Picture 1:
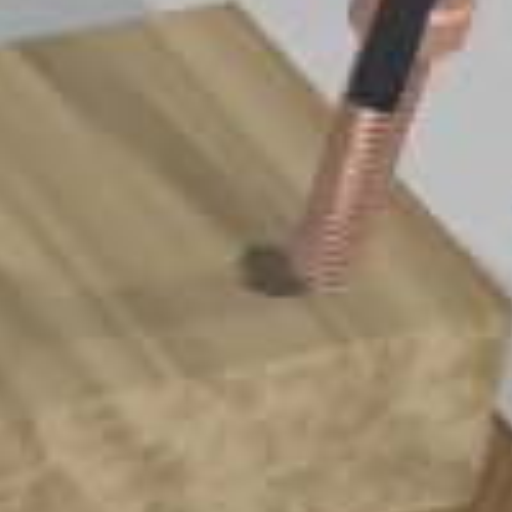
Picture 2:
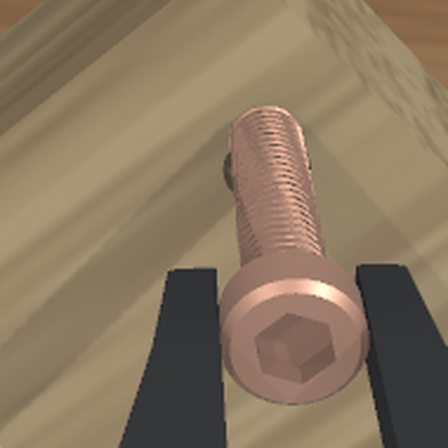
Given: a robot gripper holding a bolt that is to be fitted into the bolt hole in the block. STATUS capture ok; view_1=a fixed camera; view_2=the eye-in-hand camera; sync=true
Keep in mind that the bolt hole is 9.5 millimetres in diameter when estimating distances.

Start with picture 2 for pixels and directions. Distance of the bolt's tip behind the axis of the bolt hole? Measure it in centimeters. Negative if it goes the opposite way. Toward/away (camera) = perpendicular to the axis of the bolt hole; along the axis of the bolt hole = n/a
-0.50
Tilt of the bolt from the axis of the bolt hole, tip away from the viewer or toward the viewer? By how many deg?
away, 5°
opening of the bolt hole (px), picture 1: (273, 270)
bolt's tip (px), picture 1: (321, 269)
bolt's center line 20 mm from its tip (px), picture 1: (371, 122)
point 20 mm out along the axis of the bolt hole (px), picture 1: (304, 119)
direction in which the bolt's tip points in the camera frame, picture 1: [-0.10, 0.73, 0.68]
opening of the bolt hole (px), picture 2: (266, 169)
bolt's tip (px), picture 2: (265, 137)
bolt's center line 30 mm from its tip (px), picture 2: (287, 294)
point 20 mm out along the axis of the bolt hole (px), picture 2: (279, 285)
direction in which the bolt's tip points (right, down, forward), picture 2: [0.01, -0.37, 0.93]
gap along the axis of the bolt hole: 0.14 cm
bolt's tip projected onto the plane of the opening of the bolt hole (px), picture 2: (265, 130)
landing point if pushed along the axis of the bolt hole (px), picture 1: (319, 280)
